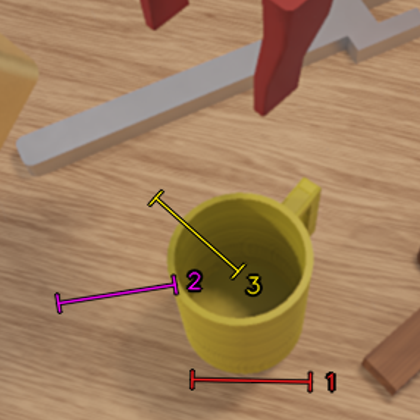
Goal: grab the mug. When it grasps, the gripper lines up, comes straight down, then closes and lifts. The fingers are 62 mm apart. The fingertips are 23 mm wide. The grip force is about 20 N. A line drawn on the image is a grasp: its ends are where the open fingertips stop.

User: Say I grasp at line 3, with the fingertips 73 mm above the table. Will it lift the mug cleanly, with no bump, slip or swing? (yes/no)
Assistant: yes
